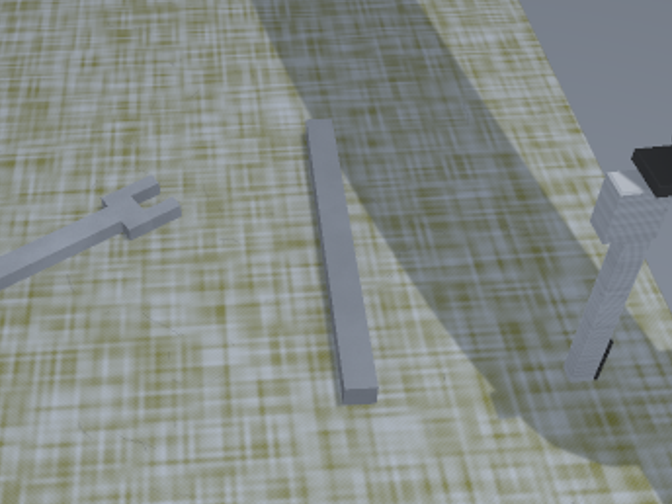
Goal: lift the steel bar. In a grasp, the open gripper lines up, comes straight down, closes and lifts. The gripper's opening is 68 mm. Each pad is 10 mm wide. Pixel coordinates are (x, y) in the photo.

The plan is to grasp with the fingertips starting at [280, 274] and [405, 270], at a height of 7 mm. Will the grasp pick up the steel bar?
Yes
